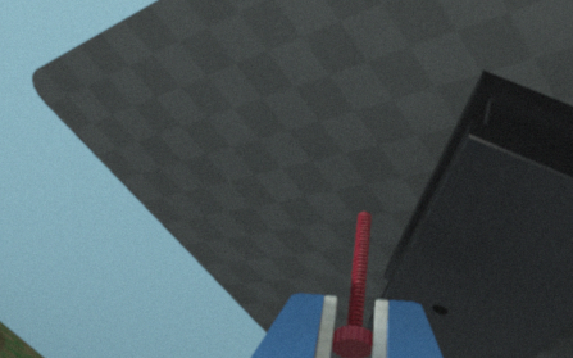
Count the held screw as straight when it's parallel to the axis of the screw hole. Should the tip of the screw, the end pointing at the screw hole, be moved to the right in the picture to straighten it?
Yes

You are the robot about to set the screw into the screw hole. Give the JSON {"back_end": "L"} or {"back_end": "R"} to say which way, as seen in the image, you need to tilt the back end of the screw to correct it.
{"back_end": "L"}

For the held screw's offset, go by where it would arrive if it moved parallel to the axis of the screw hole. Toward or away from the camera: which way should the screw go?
Away from the camera

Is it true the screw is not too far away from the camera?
Yes

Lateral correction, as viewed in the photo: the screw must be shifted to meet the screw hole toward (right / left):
Right

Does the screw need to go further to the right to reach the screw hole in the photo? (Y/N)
Y
